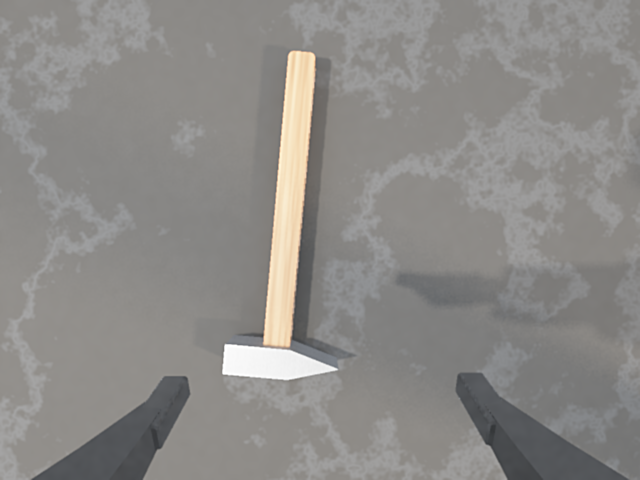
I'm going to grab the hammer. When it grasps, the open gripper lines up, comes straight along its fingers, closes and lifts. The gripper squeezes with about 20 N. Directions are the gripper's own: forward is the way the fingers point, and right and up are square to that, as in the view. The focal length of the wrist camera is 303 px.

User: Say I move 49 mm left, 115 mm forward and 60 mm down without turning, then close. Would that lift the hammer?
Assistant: Yes

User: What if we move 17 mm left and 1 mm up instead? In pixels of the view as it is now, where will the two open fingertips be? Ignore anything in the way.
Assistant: [140, 382] and [407, 379]

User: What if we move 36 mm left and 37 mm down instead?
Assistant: [110, 466] and [352, 463]

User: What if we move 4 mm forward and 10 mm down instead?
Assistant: [197, 399] and [448, 396]

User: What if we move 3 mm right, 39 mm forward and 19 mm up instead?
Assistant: [226, 288] and [430, 285]

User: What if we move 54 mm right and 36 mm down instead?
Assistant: [342, 461] and [586, 458]
